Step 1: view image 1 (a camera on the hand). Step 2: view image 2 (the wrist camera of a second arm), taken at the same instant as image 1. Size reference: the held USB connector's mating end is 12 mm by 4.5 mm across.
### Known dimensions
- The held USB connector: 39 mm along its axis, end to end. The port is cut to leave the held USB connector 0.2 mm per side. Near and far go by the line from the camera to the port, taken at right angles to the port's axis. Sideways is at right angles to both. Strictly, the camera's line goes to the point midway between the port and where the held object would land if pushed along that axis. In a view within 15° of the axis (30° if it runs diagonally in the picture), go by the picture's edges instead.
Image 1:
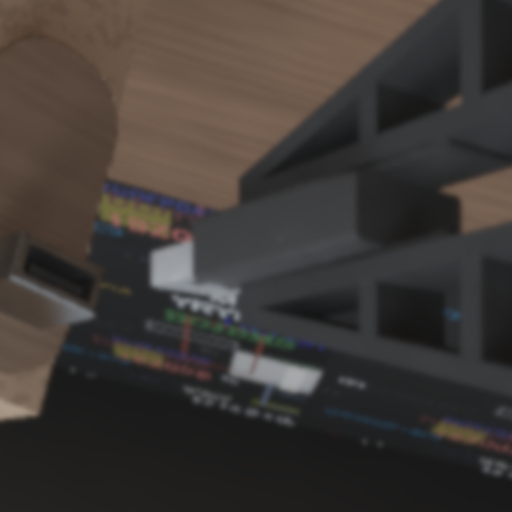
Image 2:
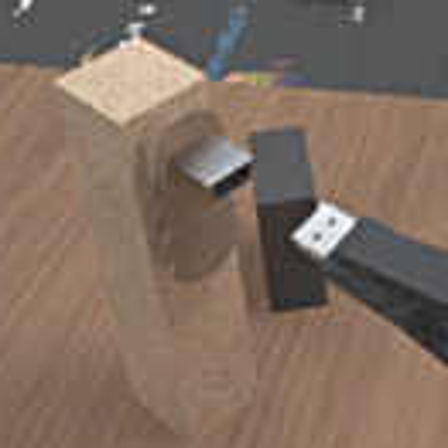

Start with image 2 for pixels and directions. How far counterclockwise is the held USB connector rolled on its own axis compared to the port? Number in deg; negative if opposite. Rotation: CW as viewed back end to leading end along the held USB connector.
+16
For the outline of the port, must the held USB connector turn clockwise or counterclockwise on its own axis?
clockwise
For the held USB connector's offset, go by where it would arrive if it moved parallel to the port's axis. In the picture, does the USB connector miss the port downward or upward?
It misses upward in the picture.
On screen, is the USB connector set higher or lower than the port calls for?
higher
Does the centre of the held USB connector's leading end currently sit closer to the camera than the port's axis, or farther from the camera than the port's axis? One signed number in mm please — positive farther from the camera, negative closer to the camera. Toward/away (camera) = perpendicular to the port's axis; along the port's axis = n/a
-5.1
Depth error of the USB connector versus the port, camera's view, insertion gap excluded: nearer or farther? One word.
nearer
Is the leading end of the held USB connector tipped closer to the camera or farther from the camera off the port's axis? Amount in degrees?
0°
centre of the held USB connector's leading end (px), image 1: (188, 275)
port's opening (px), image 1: (60, 273)
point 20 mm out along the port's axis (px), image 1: (131, 251)
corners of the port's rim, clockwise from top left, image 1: (29, 242), (96, 275), (89, 303), (21, 271)
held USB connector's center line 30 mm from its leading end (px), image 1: (349, 233)
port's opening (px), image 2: (231, 181)
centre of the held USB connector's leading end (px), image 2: (311, 224)
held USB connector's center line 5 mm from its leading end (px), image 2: (325, 233)
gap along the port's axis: 33.1 mm
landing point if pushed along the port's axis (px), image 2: (224, 170)
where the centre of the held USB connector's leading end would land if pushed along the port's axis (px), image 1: (61, 308)
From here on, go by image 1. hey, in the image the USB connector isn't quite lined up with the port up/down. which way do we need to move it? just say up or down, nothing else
up
